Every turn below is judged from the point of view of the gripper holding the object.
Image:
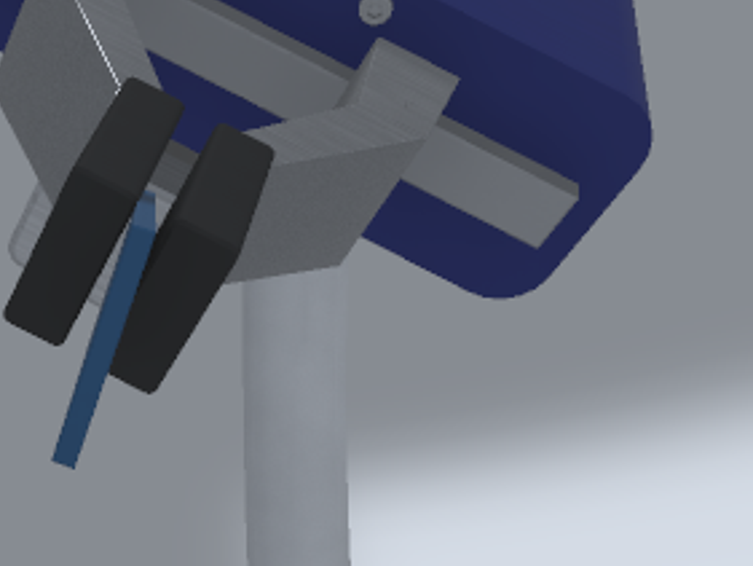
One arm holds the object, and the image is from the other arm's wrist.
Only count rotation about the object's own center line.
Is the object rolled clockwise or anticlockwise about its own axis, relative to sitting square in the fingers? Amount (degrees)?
Clockwise, 9°
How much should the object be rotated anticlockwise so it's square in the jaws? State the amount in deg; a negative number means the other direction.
9
